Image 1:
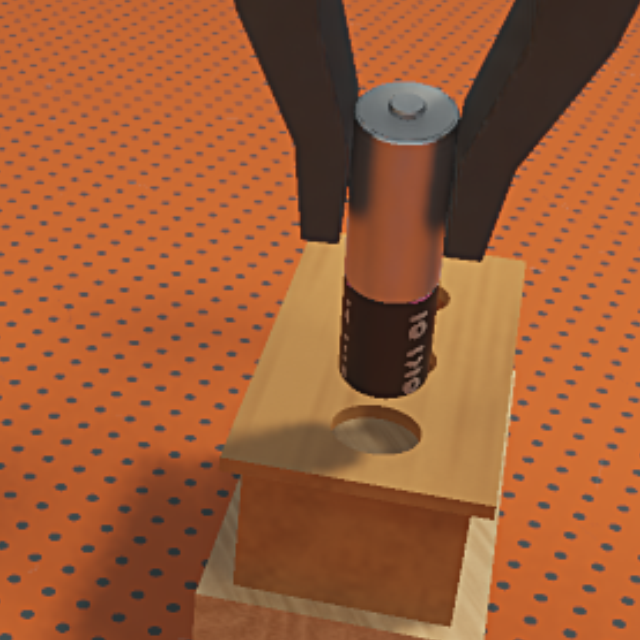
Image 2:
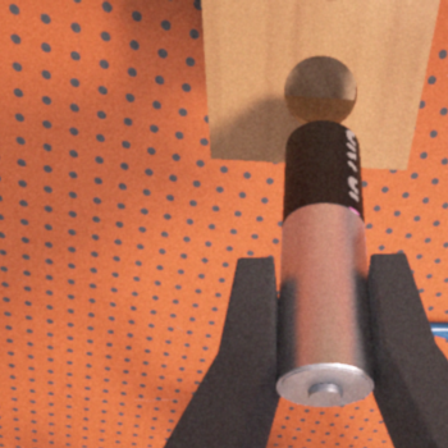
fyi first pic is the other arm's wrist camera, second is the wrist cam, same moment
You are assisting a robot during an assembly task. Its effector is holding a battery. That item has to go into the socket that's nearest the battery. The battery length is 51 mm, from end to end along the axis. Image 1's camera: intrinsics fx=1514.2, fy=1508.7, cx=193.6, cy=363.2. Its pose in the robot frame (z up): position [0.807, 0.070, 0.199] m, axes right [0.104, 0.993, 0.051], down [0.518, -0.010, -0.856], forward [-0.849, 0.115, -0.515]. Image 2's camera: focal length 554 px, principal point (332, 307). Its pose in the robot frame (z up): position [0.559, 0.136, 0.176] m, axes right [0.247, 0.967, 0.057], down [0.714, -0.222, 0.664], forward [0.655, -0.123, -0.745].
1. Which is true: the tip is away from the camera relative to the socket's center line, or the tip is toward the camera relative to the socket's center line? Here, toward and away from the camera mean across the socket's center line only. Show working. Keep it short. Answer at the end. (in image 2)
Image 2: tip at (322, 149), socket at (320, 93)
Image 1: tip at (383, 367), socket at (376, 429)
Let g be the gap along the axis, d the offset away from image 2's camera, and s the offset to the right in image 2
s ≈ -0.7 mm
In image 2 it looks 9.9 mm out along the axis: 0.35 g + 0.94 d + 0.01 s = 9.9
In image 1 it looks 9.9 mm out along the axis: 0.84 g - 0.54 d + 0.06 s = 9.9
Solving: g = 15.0 mm, d = 4.9 mm
Final answer: Away
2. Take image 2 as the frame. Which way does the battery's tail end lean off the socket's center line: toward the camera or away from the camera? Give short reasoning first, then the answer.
Tip at (322, 149)
50 mm back along its center line: (325, 389)
If it were straight, that would be at (340, 331)
The difference has a component of 65.9 px away from the camera
At about 5.09 px/mm, that's 65.9 / 5.09 = 12.9 mm
Its tail end leans asin(12.9 / 50) = 15° that way, so its tip points toward the camera
Final answer: Away
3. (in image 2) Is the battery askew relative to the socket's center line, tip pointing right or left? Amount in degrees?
Right, 3°
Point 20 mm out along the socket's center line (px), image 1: (390, 325)
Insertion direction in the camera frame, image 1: [-0.05, 0.86, 0.52]
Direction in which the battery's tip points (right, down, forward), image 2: [-0.02, -0.84, 0.55]
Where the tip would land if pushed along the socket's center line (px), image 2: (319, 117)
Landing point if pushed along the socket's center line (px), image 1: (373, 445)
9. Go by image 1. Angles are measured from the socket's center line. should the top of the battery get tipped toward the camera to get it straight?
no
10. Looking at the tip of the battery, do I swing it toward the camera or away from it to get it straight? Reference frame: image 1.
Toward
